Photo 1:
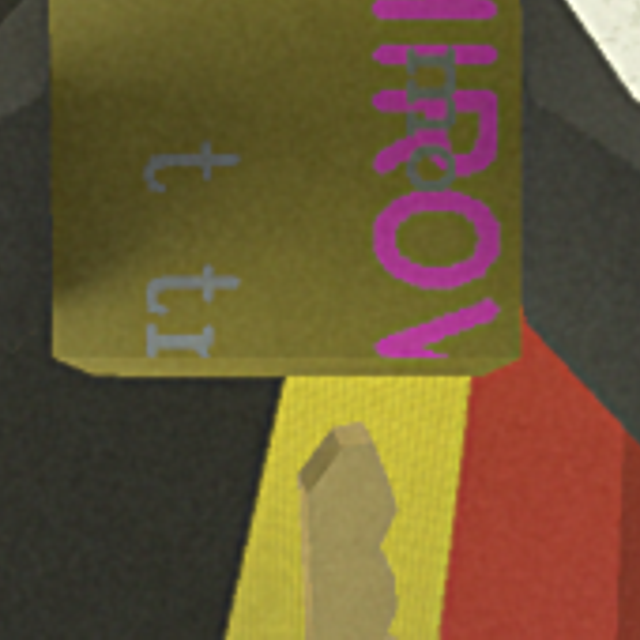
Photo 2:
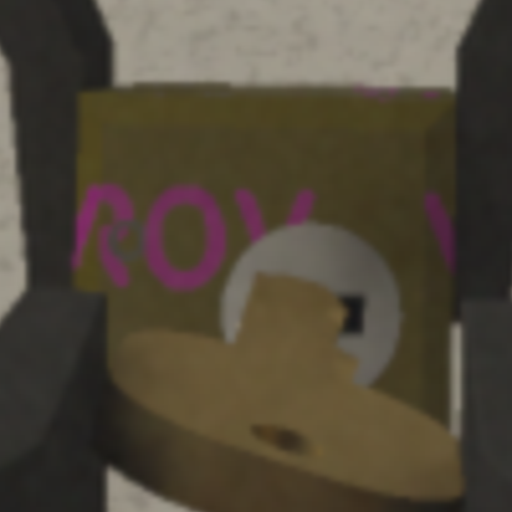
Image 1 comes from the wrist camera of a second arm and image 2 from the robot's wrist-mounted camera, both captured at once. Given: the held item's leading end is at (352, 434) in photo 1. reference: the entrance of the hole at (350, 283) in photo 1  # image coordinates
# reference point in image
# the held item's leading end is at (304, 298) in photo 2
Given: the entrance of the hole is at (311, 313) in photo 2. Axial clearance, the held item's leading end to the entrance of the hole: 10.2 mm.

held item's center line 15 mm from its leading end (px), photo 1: (360, 622)
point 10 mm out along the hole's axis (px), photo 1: (351, 414)
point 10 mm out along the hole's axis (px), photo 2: (302, 333)
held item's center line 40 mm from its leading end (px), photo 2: (278, 456)
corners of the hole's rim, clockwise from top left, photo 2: (258, 292), (365, 295), (364, 335), (257, 332)
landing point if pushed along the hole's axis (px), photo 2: (313, 281)
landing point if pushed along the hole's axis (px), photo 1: (351, 298)

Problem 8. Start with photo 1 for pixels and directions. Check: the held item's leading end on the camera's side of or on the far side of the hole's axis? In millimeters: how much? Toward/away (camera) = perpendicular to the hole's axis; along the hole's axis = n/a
camera's side, 2.5 mm

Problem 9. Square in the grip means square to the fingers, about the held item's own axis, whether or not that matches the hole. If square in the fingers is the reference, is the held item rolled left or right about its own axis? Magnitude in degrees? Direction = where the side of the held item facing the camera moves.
right, 17°

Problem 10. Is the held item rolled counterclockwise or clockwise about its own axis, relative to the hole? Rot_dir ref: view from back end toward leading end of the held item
clockwise

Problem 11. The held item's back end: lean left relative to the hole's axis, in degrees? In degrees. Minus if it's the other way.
-2

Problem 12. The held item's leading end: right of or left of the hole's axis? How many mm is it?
right, 0.1 mm

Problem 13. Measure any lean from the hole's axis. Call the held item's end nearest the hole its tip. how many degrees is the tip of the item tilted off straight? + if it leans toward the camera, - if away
+4°

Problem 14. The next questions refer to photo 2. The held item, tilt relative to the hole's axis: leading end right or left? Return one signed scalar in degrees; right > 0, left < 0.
-2
